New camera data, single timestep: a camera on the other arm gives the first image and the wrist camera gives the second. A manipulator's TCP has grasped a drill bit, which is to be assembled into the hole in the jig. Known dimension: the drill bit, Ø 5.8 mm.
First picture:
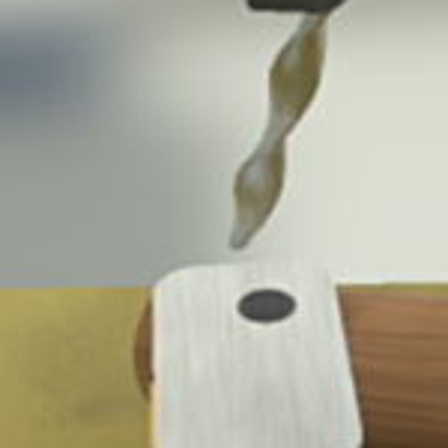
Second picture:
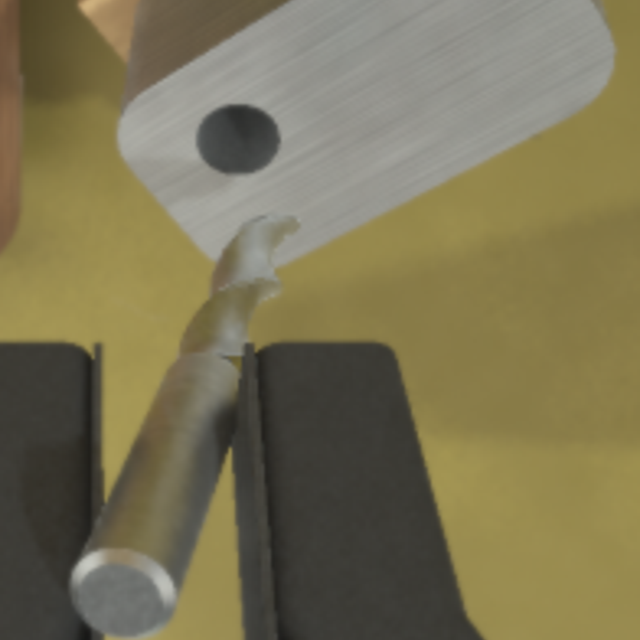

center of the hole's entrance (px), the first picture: [266, 305]
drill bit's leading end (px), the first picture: [240, 238]
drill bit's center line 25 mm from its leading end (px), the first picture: [302, 53]
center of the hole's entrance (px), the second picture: [237, 140]
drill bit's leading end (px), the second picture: [268, 228]
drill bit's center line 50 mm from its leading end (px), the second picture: [155, 513]
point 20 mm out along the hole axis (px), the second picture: [231, 278]
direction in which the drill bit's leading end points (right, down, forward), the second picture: [0.23, -0.46, 0.86]
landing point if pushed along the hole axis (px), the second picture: [269, 154]
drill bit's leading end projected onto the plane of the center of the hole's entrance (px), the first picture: [244, 314]

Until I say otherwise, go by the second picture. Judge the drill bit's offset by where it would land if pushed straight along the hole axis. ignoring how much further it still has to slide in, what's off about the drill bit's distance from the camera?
it's too far

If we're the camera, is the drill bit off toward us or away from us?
away from us

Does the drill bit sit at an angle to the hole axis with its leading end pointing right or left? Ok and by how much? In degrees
right, 7°

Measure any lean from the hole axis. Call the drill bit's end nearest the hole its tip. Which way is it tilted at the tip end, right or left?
right

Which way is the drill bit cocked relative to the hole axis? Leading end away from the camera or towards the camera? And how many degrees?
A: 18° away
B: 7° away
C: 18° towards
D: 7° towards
A

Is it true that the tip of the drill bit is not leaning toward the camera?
Yes

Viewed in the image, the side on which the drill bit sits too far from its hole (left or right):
Right

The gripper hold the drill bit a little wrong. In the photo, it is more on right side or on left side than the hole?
Right side
